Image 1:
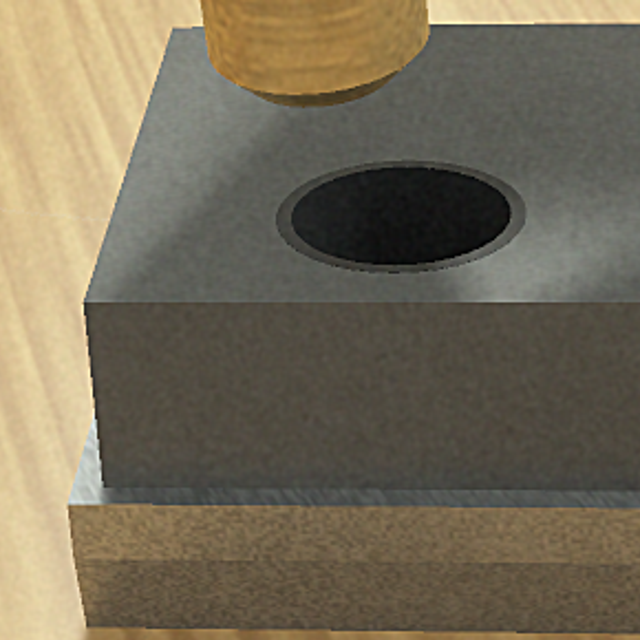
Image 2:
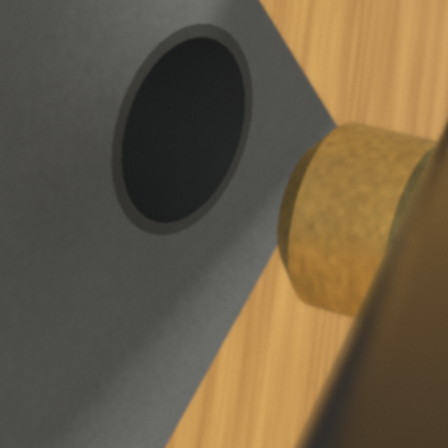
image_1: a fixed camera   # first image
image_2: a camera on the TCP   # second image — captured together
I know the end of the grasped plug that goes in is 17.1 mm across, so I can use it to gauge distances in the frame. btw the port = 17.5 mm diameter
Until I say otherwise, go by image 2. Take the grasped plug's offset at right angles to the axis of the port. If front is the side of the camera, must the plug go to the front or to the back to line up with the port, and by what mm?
To the front, 5.1 mm.
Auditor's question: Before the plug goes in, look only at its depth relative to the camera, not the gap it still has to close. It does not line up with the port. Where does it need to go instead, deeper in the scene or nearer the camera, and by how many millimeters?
Nearer the camera, 5.1 mm
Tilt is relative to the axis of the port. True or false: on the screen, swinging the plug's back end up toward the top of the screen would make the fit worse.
True
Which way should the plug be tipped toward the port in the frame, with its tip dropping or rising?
rising
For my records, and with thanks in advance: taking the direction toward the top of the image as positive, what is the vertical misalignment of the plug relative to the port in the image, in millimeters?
-3.1 mm
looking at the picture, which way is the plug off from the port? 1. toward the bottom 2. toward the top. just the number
1
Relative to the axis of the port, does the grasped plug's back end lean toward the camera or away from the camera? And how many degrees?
away, 5.1°
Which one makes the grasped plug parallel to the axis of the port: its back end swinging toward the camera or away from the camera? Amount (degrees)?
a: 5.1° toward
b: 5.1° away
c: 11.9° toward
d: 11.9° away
a
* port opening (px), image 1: [401, 214]
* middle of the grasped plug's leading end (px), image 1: [322, 68]
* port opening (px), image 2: [186, 131]
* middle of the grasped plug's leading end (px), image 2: [309, 208]
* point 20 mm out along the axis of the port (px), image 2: [370, 191]
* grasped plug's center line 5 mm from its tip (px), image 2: [359, 220]
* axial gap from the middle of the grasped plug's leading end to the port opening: 11.9 mm
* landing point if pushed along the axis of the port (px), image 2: [206, 172]
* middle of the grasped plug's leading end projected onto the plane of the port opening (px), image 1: [328, 208]
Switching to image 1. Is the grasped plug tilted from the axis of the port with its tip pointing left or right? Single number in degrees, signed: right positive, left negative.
+3.8
